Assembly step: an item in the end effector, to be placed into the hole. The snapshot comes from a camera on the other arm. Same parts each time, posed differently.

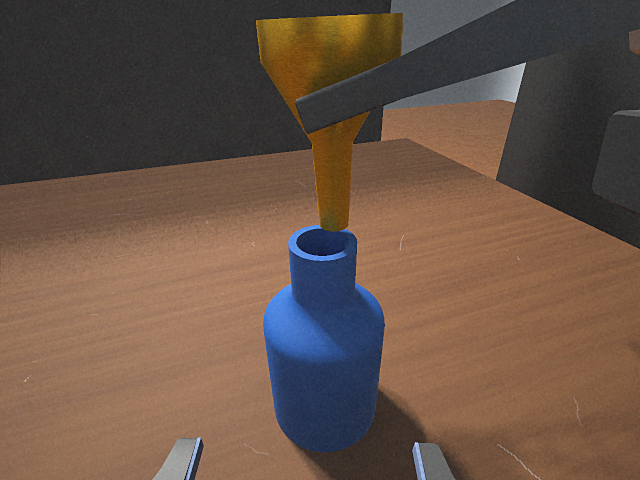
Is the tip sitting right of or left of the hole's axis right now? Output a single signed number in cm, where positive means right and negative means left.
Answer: 0.41
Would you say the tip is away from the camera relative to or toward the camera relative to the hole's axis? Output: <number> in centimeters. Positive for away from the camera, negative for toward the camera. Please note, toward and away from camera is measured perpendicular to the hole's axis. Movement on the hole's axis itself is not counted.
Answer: 0.48
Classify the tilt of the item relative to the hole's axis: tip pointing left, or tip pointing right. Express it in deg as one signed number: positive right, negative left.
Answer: 1
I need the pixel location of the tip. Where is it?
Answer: (334, 224)

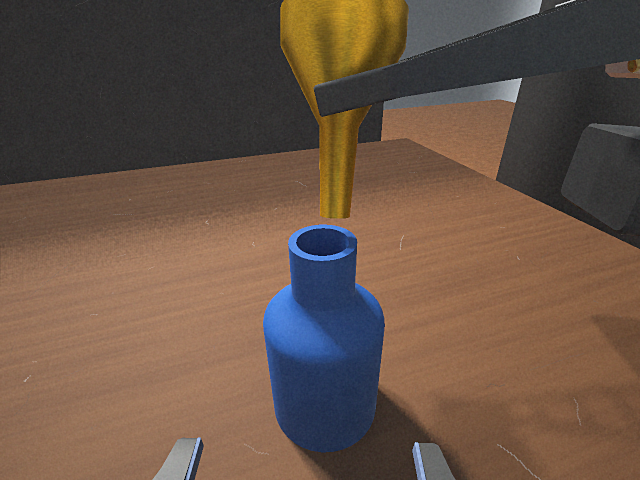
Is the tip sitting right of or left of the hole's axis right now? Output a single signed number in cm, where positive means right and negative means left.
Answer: 0.44
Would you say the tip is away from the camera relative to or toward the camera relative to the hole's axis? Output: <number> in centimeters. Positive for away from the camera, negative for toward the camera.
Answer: 0.32
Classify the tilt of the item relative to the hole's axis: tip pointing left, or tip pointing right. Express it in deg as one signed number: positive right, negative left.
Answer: -2
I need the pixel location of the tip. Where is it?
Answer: (334, 215)

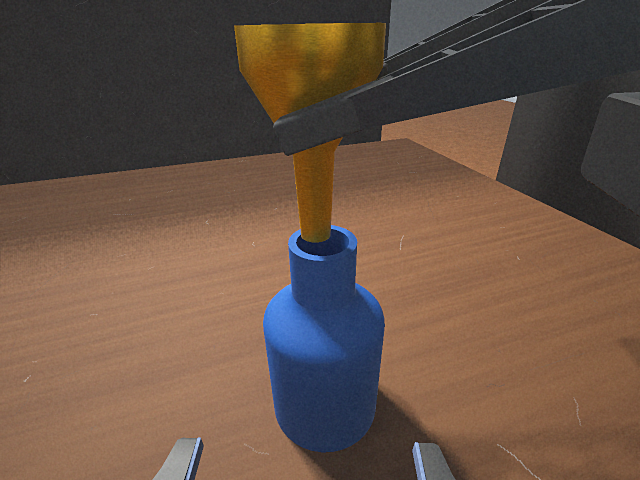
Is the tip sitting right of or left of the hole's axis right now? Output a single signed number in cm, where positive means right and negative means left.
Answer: -0.24
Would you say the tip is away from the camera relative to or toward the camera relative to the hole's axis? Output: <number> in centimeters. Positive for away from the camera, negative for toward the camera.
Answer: 0.03
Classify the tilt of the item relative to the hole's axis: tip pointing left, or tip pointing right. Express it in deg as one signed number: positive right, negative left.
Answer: 0
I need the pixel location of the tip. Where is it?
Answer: (315, 234)

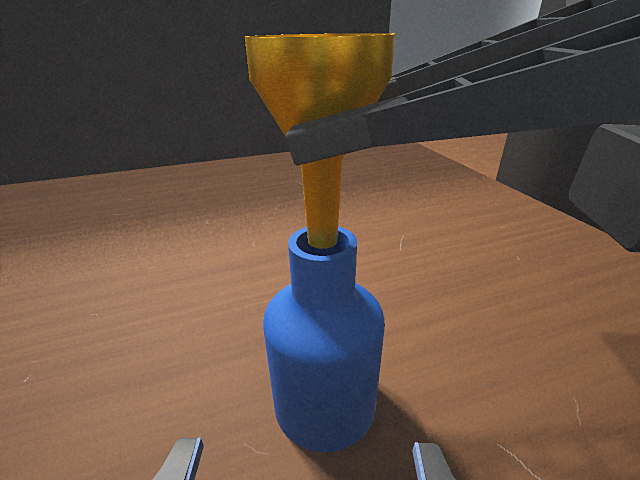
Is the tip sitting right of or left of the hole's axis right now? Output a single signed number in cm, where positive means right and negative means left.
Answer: 0.00
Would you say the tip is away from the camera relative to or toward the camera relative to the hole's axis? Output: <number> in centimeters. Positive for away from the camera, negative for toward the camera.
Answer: 0.00
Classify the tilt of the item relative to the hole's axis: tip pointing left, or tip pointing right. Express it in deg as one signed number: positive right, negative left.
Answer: 0
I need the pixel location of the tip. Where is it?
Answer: (322, 240)
